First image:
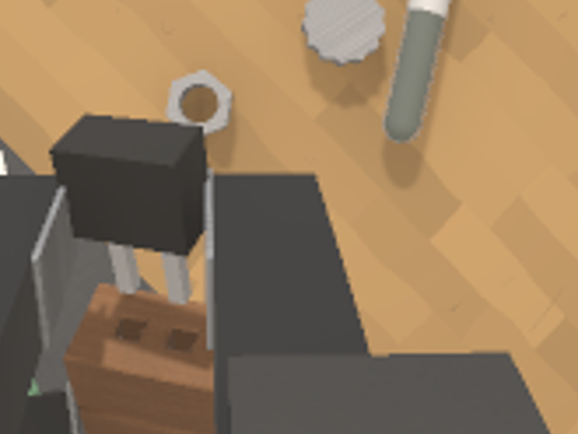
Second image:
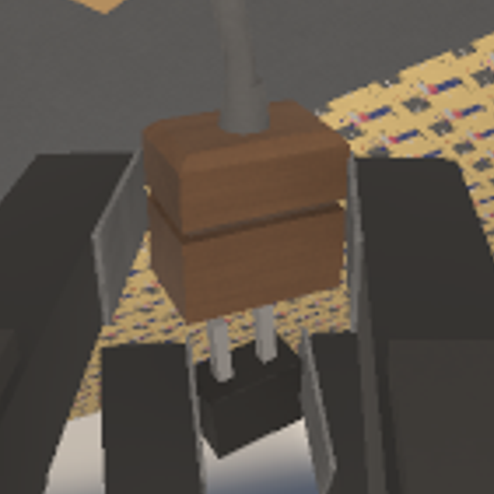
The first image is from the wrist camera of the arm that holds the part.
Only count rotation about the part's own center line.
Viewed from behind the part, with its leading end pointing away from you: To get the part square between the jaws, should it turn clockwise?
no

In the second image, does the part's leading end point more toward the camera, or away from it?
toward
